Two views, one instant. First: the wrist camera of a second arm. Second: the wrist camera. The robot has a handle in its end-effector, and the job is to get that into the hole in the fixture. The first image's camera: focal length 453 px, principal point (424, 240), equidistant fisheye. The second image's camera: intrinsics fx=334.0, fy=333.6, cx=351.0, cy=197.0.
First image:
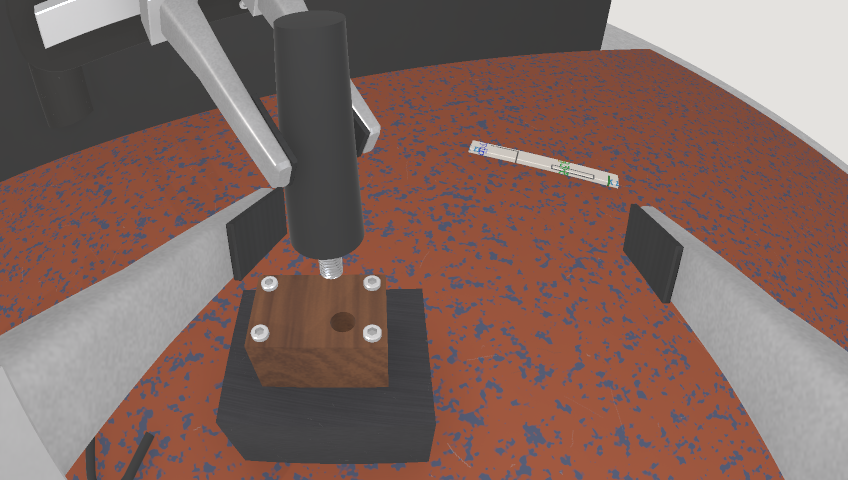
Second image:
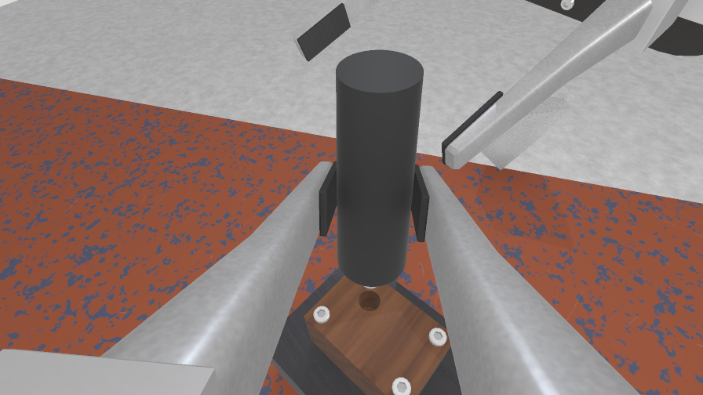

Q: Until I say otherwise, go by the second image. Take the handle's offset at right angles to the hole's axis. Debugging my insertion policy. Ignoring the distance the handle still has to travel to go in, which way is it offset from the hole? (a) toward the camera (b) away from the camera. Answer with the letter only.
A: a
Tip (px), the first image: (331, 271)
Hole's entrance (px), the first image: (342, 321)
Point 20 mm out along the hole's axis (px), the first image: (338, 286)
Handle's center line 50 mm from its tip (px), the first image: (317, 141)
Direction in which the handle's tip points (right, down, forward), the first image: [-0.06, 0.73, 0.68]
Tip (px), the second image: (370, 279)
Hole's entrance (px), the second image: (369, 300)
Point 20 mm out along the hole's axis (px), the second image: (370, 278)
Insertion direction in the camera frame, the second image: [0.02, 0.67, 0.74]
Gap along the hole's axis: 25 mm
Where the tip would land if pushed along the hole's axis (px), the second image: (369, 307)
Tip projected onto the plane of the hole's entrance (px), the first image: (337, 316)

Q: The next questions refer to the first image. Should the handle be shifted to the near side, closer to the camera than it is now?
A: Yes

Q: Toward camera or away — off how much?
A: 3 mm away from the camera.
